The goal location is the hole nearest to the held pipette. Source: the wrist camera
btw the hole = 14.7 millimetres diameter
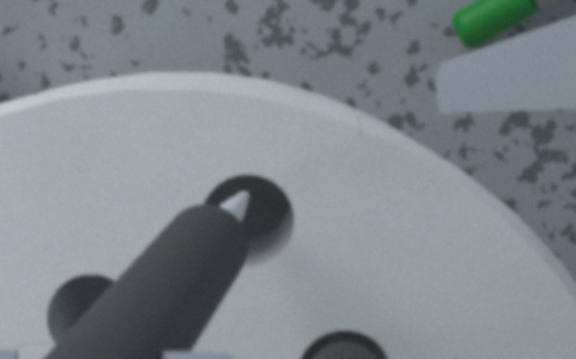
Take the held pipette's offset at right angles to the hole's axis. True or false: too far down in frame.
False
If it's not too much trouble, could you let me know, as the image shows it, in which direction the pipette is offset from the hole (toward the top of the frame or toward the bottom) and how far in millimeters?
Toward the top of the frame, 4.2 mm
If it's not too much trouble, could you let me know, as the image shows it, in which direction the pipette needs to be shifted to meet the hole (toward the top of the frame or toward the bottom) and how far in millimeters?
Toward the bottom of the frame, 4.2 mm
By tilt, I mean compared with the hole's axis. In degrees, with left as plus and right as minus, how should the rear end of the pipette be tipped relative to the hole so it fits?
-7°
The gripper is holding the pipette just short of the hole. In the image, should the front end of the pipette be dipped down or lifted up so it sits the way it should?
down
